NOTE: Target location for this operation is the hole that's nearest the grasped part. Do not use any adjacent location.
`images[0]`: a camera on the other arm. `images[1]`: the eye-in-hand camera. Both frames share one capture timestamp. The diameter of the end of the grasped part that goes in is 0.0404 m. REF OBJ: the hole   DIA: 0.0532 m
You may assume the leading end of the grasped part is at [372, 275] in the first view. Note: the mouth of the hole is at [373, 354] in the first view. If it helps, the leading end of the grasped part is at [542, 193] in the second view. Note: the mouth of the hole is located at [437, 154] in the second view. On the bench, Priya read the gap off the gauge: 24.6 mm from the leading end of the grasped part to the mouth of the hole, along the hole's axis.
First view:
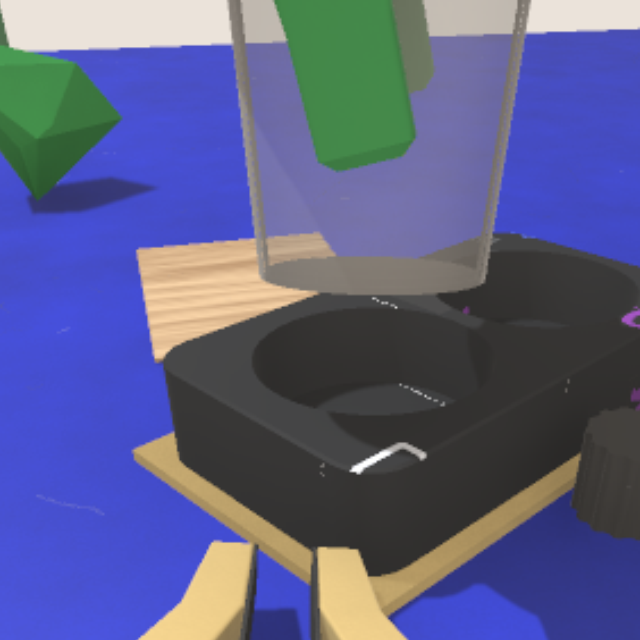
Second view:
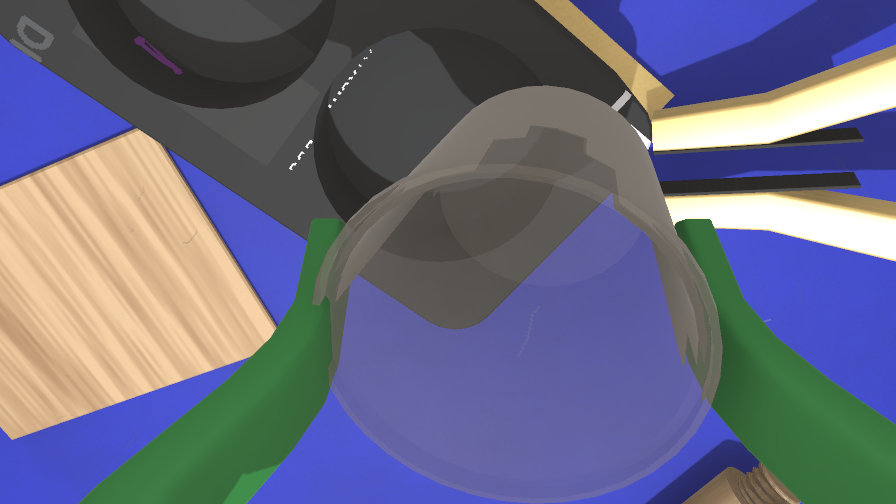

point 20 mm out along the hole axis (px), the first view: [374, 263]
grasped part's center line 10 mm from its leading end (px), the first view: [373, 216]
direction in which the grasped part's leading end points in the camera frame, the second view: [0.20, -0.47, 0.86]
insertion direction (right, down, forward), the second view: [0.00, -0.48, 0.88]
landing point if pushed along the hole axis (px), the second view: [529, 146]
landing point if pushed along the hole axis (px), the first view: [371, 398]
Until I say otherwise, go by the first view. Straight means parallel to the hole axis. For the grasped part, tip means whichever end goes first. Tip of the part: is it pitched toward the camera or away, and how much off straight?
Toward, 12°
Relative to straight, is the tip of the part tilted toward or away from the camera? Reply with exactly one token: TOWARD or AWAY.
TOWARD
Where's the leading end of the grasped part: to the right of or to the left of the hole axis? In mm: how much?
0 mm
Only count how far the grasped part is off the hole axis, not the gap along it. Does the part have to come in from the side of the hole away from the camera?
No
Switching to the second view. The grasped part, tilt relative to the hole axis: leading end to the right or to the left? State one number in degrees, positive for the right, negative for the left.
12
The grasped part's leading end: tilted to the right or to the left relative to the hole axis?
right
